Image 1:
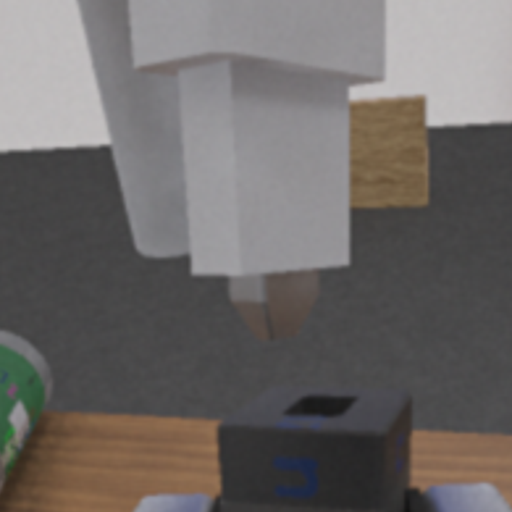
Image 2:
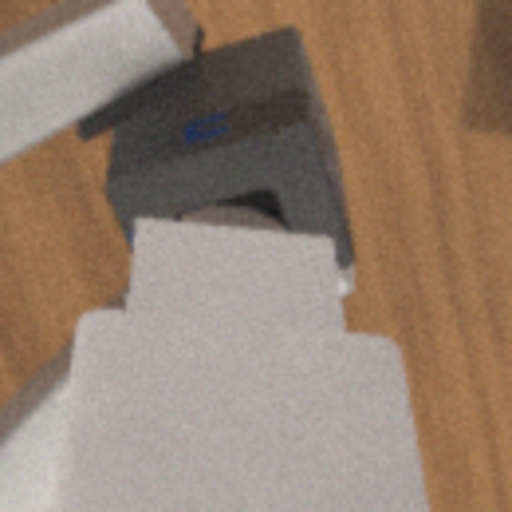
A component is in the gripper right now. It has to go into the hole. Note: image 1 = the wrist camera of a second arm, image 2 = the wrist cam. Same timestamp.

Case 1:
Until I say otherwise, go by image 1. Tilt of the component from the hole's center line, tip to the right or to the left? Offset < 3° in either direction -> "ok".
ok
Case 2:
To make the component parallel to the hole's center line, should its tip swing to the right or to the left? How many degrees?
0°
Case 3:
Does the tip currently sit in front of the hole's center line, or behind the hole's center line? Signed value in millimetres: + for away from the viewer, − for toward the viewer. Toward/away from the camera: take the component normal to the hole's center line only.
2.7
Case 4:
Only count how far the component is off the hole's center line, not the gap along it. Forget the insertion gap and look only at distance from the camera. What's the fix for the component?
Move it toward the camera.
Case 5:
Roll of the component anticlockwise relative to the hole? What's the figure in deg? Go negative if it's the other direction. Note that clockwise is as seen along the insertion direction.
-25
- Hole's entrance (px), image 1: (321, 405)
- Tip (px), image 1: (276, 337)
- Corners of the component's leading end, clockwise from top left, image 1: (255, 338), (281, 334), (297, 335), (271, 340)
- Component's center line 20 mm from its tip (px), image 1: (269, 139)
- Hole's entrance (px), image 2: (232, 226)
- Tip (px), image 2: (229, 217)
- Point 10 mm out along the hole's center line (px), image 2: (233, 282)
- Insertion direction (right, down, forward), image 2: [-0.02, -0.50, 0.86]
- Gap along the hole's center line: 7.3 mm
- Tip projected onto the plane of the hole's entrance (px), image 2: (228, 179)
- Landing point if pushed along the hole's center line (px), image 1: (278, 401)
